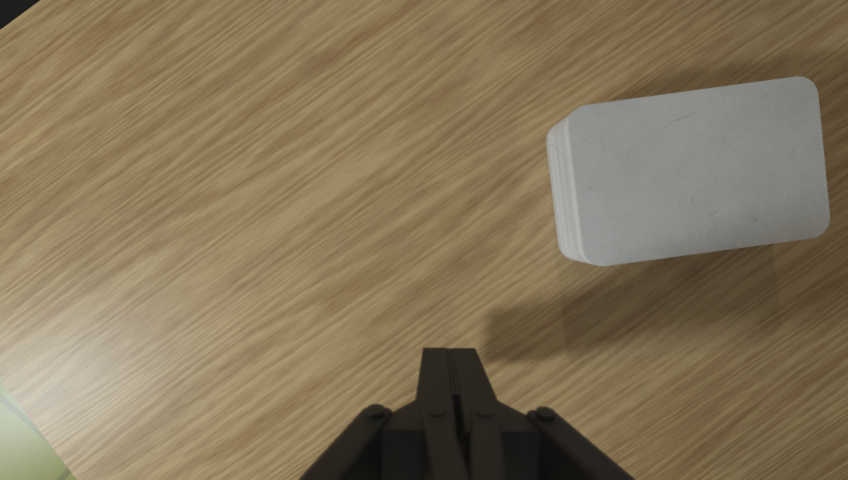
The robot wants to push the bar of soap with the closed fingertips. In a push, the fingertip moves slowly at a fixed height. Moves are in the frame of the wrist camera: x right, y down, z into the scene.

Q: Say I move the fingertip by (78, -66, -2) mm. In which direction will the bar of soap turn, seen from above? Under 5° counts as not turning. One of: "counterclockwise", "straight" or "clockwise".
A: straight
